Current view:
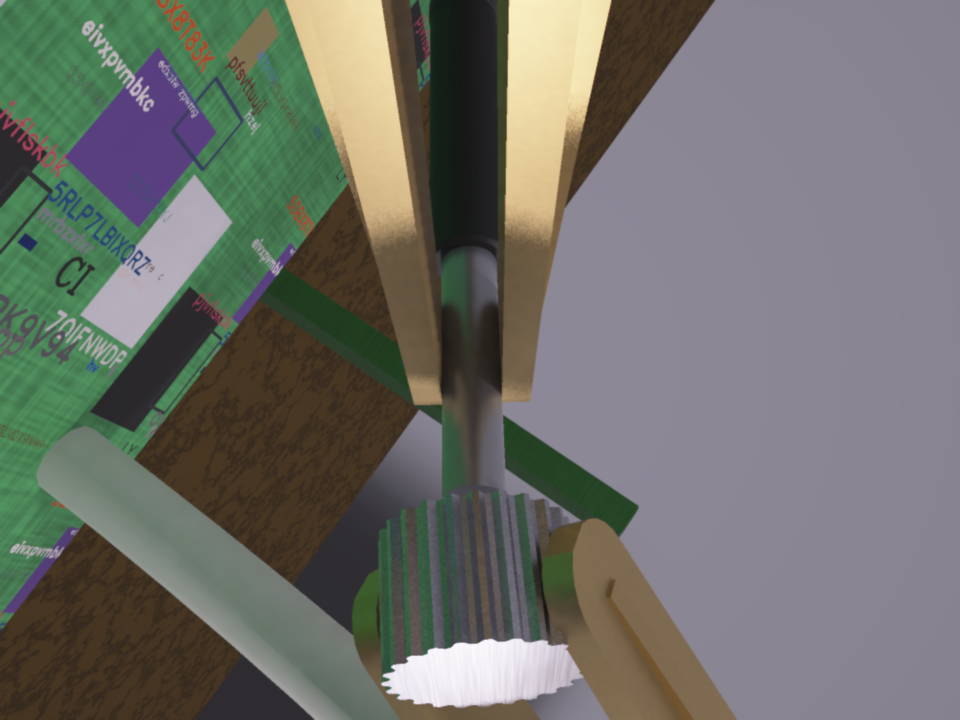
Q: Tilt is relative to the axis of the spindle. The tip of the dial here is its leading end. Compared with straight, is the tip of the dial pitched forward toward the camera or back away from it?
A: The tip is pitched back away from the camera.

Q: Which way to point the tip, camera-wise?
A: Toward the camera.

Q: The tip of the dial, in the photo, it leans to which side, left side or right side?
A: left

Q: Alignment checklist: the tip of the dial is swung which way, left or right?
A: left

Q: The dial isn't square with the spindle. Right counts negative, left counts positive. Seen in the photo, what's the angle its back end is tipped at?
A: -3°
